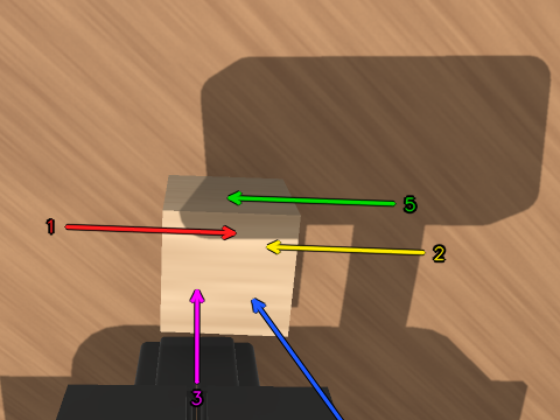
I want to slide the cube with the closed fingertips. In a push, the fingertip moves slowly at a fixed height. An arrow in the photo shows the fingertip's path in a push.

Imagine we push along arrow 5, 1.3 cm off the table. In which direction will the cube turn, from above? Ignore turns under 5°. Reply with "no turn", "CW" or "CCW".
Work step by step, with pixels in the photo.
The push goes from (393, 203) to (230, 197).
In the photo, it goes mostly left.
The center of mass is at (224, 251).
The push's line passes above the center of mass.
Pushing left, above the center of mass, turns it counterclockwise.
Answer: CCW
